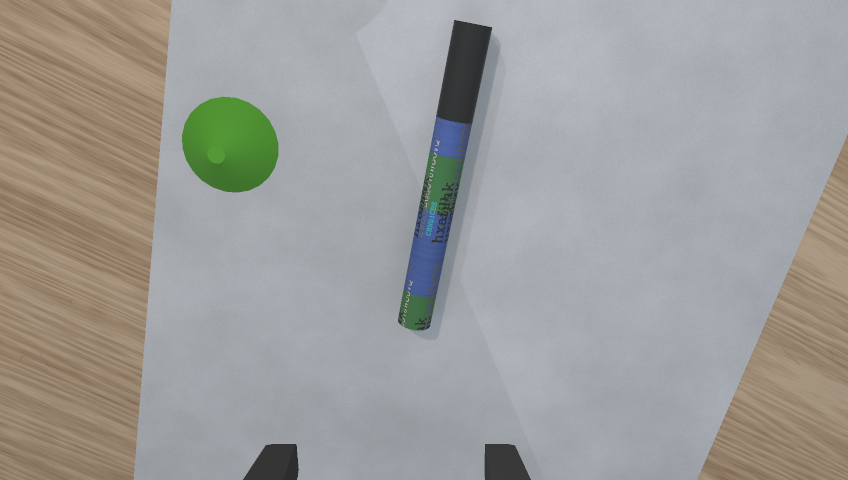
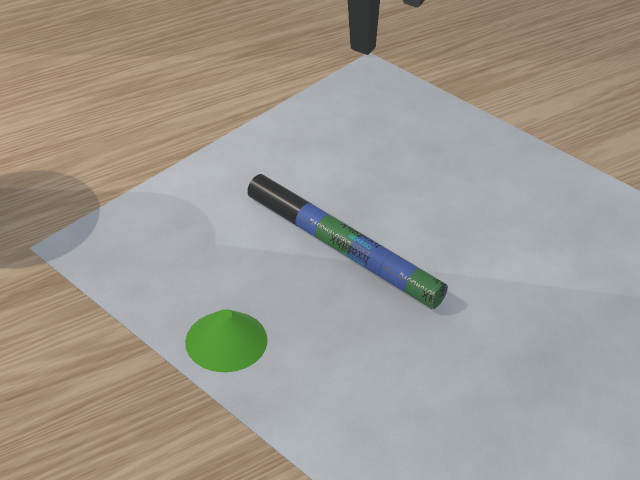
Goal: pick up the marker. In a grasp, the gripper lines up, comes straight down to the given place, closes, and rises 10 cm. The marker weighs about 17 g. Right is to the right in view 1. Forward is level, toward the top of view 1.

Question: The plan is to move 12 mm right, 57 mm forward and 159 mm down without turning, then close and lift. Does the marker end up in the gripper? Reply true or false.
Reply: true
